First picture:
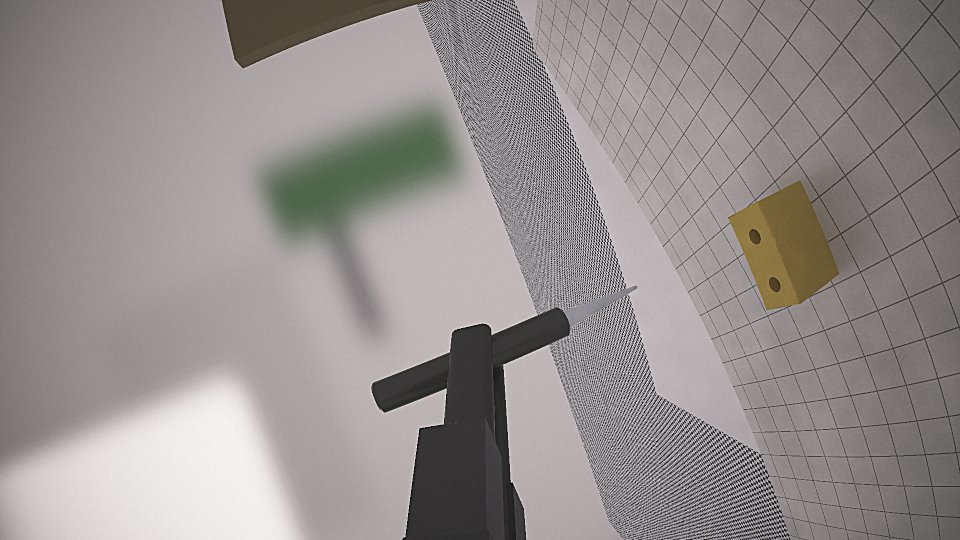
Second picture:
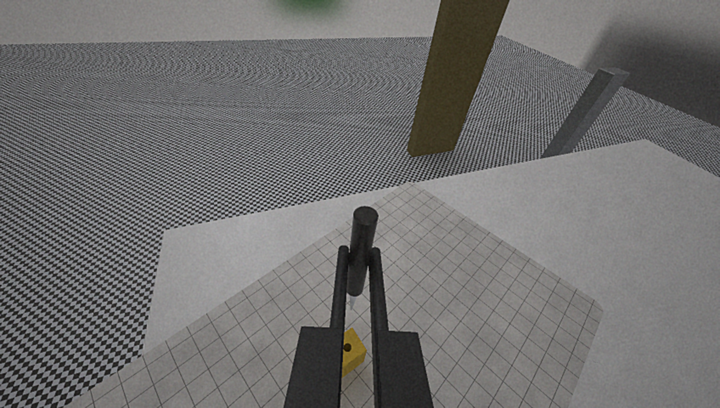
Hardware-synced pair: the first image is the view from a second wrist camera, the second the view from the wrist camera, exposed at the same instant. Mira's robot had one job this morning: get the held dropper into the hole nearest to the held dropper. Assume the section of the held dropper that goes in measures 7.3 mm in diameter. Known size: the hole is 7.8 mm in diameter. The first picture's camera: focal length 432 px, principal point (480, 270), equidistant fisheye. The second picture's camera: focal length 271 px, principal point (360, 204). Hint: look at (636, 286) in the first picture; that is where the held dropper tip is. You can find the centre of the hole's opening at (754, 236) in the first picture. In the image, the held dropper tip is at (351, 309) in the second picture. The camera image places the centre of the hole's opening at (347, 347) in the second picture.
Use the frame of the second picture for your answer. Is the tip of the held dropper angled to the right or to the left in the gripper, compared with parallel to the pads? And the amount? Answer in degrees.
left, 1°
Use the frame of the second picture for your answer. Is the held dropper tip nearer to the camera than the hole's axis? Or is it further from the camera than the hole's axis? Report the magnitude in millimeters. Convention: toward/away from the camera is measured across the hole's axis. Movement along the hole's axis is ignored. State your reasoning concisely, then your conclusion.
The second picture: tip at (351, 309), hole at (347, 347)
The first picture: tip at (636, 286), hole at (754, 236)
Let g be the gap along the axis, d the offset away from the second picture's camera, and s the offset to the right in the second picture
s ≈ -0.6 mm
In the second picture it looks 26.2 mm out along the axis: 0.29 g + 0.96 d = 26.2
In the first picture it looks 53.2 mm out along the axis: 0.73 g + 0.5 d - 0.47 s = 53.2
Solving: g = 67.8 mm, d = 6.8 mm
Answer: further, 6.8 mm
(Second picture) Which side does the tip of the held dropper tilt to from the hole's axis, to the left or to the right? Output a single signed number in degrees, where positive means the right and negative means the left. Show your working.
Tip at (351, 309)
50 mm back along its center line: (356, 277)
If it were straight, that would be at (354, 276)
The difference has a component of 1.4 px to the right
At about 1.55 px/mm, that's 1.4 / 1.55 = 0.9 mm
Its back end leans asin(0.9 / 50) = 1° that way, so its tip points to the left
Answer: -1
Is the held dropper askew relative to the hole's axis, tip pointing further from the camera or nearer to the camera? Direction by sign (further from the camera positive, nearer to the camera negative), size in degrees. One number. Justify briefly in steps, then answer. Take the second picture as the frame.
If it were straight, the held dropper would be seen about 24° from end-on
It's seen about 22° from end-on
Its back end leans 24 - 22 = 2° nearer to the camera, so its tip points further from the camera
Answer: 2
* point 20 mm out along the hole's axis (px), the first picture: (727, 251)
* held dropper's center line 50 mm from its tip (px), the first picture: (529, 335)
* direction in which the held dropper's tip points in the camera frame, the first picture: [0.92, -0.36, 0.16]
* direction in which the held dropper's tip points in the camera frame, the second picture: [-0.09, 0.69, 0.72]
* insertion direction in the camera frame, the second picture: [-0.07, 0.70, 0.71]
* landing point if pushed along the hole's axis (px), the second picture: (347, 339)
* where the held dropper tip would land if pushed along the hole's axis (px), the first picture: (744, 232)
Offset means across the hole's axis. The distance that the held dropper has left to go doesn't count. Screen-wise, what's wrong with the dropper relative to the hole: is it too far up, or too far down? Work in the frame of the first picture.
It's too far up on the screen.
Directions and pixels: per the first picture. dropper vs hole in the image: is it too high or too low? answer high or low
high
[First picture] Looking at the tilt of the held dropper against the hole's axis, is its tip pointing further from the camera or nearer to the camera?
further
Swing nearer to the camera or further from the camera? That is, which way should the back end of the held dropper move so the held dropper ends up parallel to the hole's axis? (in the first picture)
further
